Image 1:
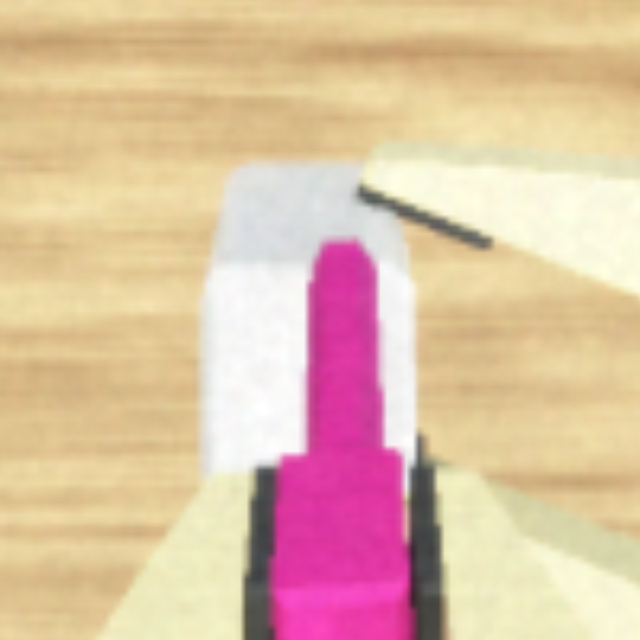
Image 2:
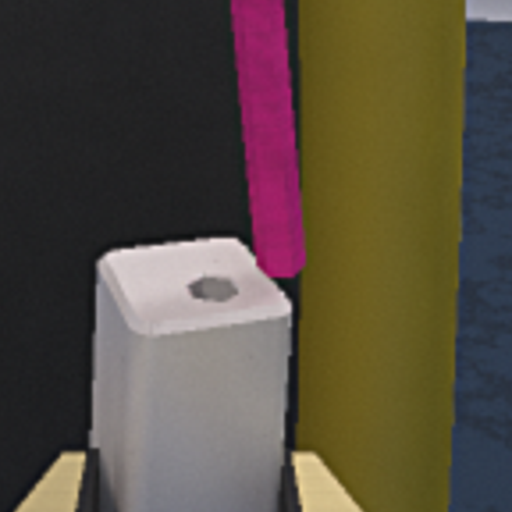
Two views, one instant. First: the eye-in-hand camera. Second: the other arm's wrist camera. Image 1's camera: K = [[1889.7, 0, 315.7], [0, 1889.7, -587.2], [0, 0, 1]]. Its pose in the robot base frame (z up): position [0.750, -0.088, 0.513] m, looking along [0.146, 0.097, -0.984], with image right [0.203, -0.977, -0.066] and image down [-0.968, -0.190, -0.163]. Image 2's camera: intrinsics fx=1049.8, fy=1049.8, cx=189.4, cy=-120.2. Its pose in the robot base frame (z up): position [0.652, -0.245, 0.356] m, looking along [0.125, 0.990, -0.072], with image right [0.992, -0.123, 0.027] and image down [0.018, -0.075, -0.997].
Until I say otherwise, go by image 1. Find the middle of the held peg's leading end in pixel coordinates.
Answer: (342, 268)
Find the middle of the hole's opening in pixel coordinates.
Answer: (341, 366)
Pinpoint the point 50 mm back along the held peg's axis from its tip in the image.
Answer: (344, 519)
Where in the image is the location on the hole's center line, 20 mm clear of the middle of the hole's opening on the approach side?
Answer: (343, 431)
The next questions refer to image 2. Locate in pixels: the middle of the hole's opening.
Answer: (212, 287)
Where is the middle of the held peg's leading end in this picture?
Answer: (281, 265)
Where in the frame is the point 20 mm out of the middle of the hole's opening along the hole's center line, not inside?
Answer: (219, 162)
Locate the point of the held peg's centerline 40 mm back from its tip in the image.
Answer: (258, 19)
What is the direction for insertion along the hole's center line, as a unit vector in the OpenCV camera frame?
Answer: [-0.05, 0.99, 0.13]
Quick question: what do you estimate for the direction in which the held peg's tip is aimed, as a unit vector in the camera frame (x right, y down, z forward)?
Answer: [0.10, 0.98, 0.17]
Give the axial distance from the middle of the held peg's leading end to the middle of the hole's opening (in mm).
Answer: 2 mm
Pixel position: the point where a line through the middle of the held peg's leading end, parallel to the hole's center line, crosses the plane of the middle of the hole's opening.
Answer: (280, 278)
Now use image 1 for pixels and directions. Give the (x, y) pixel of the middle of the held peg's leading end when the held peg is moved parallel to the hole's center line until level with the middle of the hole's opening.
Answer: (342, 263)
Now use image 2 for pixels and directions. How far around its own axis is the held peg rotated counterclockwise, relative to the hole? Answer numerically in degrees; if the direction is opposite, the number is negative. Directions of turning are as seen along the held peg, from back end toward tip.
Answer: 4
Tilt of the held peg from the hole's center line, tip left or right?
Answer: Right
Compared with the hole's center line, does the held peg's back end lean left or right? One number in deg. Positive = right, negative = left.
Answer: -8
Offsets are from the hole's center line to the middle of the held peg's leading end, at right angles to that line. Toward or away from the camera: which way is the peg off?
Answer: Away from the camera
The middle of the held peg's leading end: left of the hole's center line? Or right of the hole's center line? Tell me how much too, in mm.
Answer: Right, 10 mm
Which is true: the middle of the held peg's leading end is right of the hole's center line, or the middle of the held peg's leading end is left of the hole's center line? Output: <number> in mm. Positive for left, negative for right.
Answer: -10
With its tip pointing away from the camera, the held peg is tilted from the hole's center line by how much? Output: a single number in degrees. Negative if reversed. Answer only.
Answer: 3
